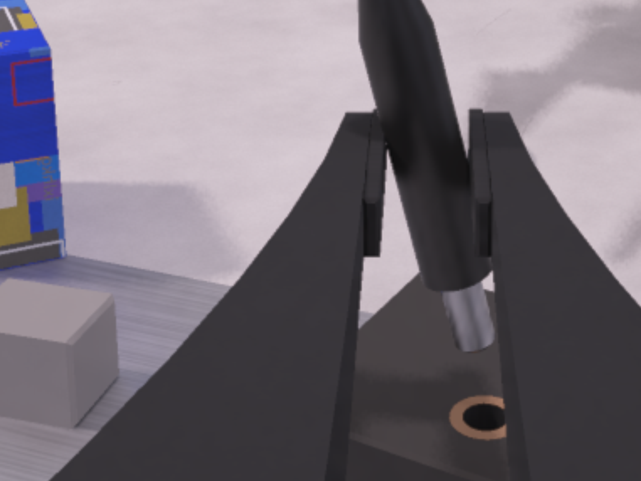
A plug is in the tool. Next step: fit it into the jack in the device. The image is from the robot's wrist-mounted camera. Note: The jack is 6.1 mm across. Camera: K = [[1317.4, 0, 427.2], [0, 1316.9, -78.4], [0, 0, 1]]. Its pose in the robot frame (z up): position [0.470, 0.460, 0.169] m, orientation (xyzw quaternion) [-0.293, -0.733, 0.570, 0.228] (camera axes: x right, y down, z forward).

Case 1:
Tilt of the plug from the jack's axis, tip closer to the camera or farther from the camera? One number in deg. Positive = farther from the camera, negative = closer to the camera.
1
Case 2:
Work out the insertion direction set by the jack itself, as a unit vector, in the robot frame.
[0.00, 0.00, -1.00]
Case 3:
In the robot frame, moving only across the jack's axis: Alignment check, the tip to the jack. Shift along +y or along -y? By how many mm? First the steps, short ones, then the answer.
Move right ≈ 1.3 mm, along [-0.69, 0.72, 0.00]
Move farther from the camera ≈ -2.6 mm, along [-0.72, -0.69, 0.00]
y: 1.3 × 0.72 + -2.6 × -0.69 = 2.7 mm
Final answer: +y, 2.7 mm
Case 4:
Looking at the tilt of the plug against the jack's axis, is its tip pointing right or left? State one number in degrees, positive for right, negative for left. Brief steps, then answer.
Tip at [476, 344]
30 mm back along its center line: [423, 139]
If it were straight, that would be at [478, 133]
The difference has a component of 54.5 px left
At about 7.91 px/mm, that's 54.5 / 7.91 = 6.9 mm
Its tail end leans asin(6.9 / 30) = 13° that way, so its tip points right
Final answer: 13
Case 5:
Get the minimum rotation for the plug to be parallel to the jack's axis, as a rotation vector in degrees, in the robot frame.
[-9, -10, 0]
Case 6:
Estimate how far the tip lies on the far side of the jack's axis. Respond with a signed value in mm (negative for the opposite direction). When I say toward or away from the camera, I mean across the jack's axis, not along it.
2.6
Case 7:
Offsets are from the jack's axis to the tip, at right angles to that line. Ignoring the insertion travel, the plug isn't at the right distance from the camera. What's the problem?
It's too far from the camera.
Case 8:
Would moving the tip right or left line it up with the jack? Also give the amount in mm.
right, 1.3 mm
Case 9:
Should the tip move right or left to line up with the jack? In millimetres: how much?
right, 1.3 mm
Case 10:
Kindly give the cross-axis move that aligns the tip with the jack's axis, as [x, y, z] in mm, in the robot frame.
[1.0, 2.8, 0.0]
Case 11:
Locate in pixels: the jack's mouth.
[485, 417]
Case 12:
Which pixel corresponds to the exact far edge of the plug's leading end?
[476, 336]
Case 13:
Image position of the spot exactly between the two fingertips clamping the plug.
[427, 133]
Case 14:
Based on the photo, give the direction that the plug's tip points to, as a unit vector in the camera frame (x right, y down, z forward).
[0.23, 0.94, 0.25]
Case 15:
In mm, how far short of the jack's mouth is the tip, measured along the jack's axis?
9.1 mm
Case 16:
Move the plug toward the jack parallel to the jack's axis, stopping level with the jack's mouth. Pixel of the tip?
[475, 405]
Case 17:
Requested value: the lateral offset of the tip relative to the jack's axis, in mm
2.9 mm
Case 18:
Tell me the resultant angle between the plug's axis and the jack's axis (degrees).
13 degrees
